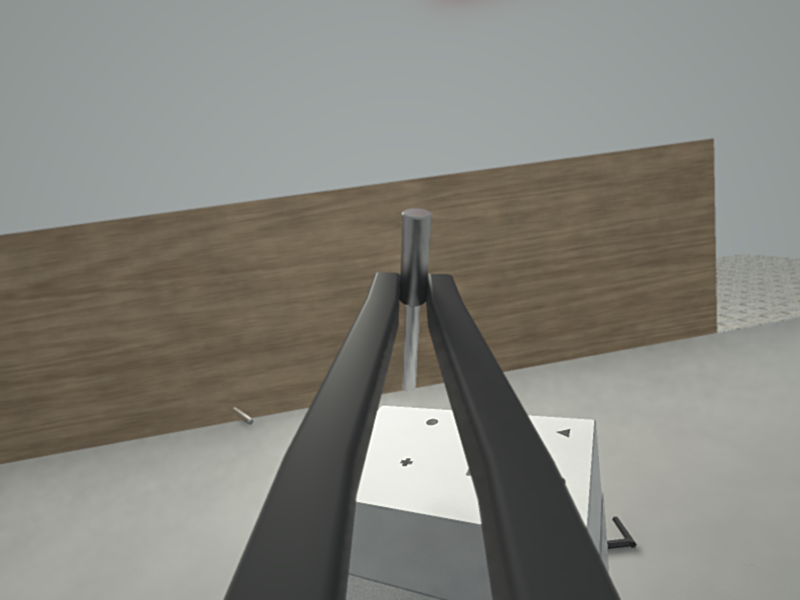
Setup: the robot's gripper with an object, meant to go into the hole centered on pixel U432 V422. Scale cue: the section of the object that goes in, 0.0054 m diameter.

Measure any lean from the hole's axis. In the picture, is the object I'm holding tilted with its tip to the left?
Yes

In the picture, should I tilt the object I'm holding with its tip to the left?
No

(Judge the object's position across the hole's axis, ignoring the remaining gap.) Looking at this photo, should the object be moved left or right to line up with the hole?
It should be moved right.

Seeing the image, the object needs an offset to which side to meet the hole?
The right

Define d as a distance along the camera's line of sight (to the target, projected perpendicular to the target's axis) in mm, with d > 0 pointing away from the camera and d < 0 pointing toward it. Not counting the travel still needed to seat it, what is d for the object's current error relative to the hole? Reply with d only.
-13.4

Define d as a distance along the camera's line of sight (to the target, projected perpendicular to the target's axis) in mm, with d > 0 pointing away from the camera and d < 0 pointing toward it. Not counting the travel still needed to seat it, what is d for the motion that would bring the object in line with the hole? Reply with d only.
13.4

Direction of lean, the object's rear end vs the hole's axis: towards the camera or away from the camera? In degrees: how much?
towards, 15°

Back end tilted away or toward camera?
toward

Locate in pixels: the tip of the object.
(408, 388)

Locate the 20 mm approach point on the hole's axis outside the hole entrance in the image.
(424, 381)

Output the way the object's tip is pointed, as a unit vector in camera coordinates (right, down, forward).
[-0.03, 0.87, 0.50]

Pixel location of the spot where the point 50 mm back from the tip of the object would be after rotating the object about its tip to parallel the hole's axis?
(384, 266)

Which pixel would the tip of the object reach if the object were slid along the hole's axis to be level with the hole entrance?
(419, 442)
